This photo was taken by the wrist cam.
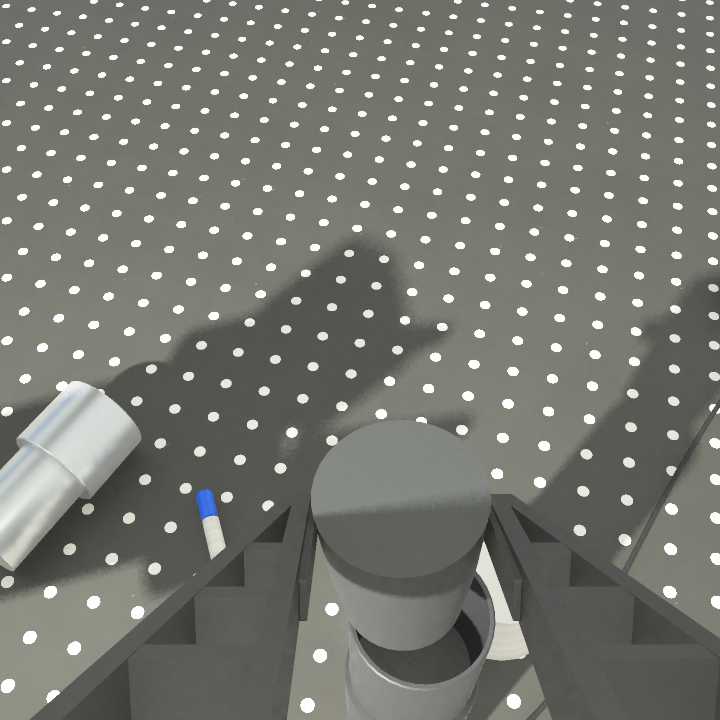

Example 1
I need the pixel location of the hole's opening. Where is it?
[421, 613]
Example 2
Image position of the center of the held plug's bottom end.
[402, 590]
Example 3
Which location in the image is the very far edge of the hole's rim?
[430, 550]
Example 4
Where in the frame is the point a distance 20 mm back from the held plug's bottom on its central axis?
[401, 550]
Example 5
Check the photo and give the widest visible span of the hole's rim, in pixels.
138
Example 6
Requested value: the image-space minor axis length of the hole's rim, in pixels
132
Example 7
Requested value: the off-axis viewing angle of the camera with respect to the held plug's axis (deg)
24
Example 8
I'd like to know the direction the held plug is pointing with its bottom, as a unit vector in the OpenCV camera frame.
[0.05, 0.63, 0.77]
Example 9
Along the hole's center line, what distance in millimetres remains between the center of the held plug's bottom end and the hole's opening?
14 mm
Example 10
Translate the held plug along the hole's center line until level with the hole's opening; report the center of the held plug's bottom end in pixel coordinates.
[399, 611]
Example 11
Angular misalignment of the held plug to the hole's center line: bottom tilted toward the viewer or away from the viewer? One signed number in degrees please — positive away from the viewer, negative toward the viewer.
-3
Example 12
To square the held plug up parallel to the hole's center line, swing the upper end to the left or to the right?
right
